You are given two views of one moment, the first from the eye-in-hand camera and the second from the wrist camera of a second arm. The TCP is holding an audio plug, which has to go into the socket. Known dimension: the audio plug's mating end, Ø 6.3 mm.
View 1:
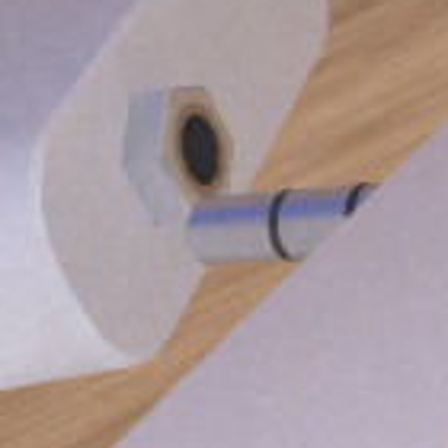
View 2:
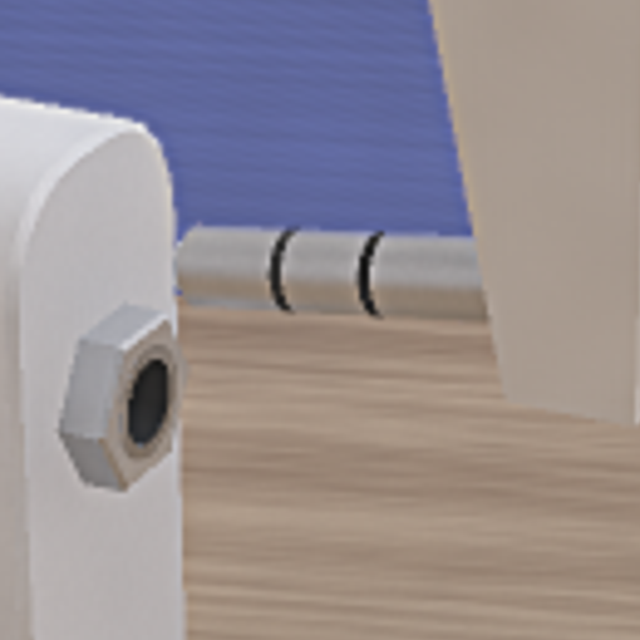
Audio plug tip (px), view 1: [200, 232]
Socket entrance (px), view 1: [200, 149]
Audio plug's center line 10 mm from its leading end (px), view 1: [298, 224]
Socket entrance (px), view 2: [148, 402]
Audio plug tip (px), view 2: [187, 265]
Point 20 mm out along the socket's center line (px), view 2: [377, 450]
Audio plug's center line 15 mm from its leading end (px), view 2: [360, 273]
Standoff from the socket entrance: 4.3 mm
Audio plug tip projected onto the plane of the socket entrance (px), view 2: [137, 256]
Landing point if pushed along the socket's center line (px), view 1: [155, 240]

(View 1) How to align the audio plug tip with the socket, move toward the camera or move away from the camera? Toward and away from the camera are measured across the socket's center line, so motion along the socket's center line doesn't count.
Away

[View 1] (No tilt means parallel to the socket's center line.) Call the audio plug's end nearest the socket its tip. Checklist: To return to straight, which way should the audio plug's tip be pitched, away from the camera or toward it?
The tip should be pitched 7° toward the camera.

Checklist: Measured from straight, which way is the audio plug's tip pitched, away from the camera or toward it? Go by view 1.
The tip is pitched 7° away from the camera.
